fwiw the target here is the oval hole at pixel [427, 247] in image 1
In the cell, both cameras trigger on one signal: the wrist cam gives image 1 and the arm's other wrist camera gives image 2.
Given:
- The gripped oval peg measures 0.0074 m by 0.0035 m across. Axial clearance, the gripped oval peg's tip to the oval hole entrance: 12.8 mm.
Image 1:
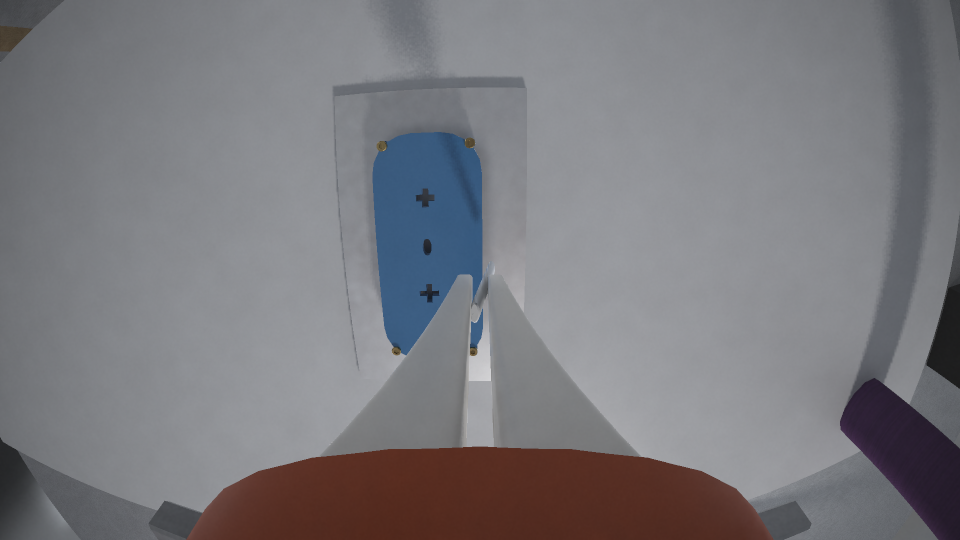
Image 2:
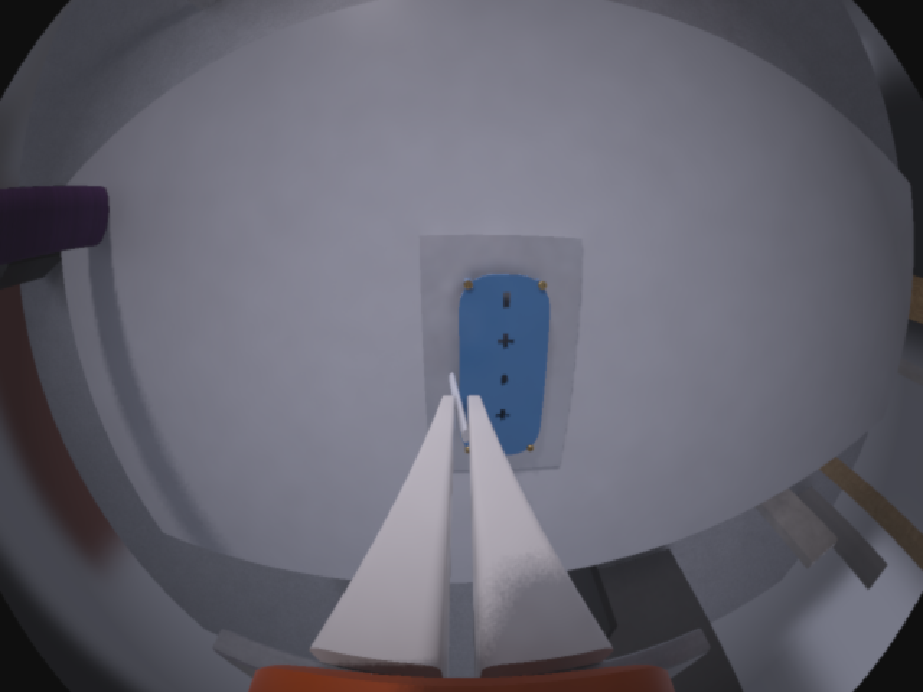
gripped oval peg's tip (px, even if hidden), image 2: [451, 378]
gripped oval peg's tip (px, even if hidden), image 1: [491, 268]
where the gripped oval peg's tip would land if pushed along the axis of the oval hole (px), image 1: [490, 260]

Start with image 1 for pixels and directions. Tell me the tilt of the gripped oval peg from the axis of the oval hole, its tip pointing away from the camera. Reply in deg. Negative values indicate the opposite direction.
1

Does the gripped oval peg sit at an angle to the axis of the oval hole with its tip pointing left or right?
right

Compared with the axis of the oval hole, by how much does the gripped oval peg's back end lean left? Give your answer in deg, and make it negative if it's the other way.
8
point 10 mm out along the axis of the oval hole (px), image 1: [424, 252]
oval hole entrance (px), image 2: [504, 380]
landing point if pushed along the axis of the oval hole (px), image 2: [452, 370]
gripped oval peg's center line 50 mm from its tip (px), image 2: [463, 427]
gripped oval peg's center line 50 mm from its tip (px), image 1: [477, 306]
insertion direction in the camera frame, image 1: [0.00, -0.30, 0.95]

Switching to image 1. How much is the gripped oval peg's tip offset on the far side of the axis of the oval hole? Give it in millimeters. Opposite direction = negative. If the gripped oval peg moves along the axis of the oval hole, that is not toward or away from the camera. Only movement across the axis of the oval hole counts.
1

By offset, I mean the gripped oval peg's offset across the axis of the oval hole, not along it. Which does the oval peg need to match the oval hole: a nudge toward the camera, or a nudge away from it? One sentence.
It needs a nudge toward the camera.
